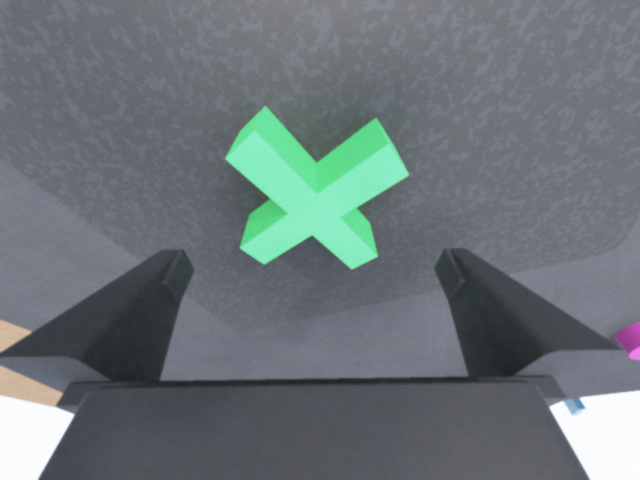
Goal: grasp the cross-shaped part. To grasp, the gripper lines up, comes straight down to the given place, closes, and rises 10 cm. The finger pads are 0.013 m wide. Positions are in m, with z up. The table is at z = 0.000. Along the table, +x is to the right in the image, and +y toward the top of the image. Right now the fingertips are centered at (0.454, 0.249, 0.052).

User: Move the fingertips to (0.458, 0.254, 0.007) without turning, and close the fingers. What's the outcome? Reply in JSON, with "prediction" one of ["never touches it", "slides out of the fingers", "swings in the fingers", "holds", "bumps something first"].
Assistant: {"prediction": "holds"}
